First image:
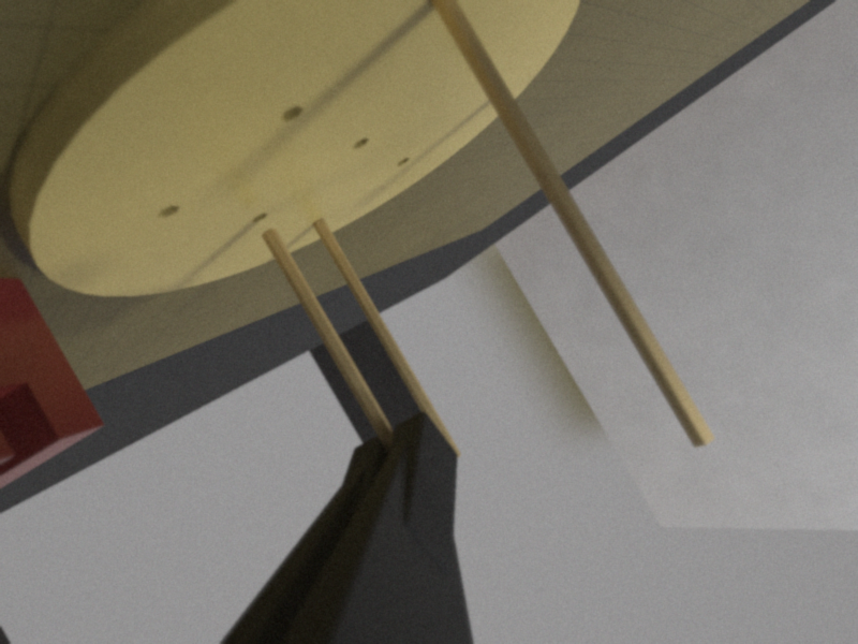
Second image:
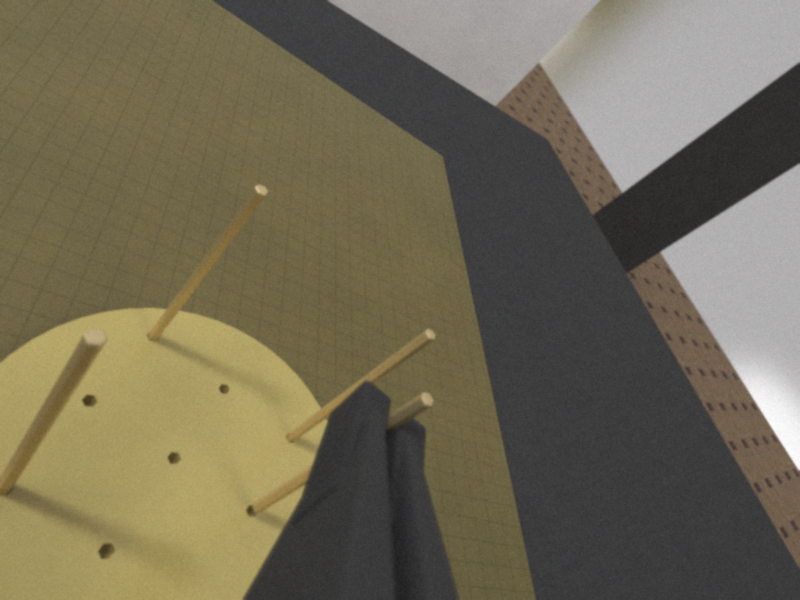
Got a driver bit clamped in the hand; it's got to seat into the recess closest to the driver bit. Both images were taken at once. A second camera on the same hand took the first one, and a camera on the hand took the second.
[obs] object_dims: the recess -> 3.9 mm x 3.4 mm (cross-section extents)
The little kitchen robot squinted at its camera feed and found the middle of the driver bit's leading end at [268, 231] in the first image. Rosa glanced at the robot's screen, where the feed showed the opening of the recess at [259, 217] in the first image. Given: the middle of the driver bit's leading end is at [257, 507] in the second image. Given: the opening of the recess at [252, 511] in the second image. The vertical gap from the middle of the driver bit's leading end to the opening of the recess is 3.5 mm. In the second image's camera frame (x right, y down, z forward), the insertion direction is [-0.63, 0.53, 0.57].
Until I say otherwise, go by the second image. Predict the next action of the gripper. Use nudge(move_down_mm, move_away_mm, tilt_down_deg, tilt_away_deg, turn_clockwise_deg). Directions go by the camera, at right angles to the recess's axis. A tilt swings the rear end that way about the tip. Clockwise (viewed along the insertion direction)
nudge(0.0, 0.2, 0, 0, -2)
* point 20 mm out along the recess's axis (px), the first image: [306, 298]
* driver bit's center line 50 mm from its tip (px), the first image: [386, 434]
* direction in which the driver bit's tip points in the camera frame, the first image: [-0.51, -0.86, 0.01]
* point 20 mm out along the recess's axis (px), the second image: [286, 489]
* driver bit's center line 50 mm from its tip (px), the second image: [358, 443]
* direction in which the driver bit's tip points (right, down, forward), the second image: [-0.63, 0.53, 0.57]
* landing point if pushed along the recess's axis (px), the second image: [251, 511]
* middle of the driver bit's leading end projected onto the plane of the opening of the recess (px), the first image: [259, 217]
